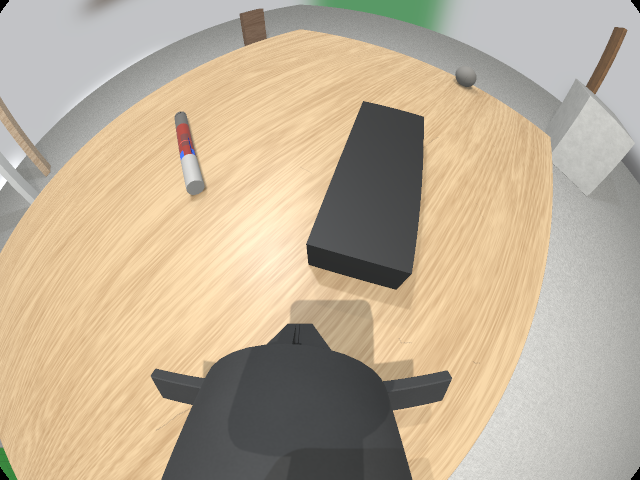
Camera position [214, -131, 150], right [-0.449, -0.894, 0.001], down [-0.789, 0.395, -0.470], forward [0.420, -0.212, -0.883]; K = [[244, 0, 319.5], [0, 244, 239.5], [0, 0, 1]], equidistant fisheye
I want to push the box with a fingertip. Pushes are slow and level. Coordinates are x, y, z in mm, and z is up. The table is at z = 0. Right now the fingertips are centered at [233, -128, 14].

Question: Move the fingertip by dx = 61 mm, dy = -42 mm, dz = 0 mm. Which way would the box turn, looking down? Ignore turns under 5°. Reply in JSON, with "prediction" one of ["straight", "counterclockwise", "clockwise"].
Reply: {"prediction": "clockwise"}

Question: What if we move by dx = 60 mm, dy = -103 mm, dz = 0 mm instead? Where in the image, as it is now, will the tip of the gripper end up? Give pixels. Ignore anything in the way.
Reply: [393, 189]

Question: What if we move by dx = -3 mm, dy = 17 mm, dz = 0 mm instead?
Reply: [275, 349]

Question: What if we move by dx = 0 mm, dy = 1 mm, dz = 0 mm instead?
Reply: [298, 332]
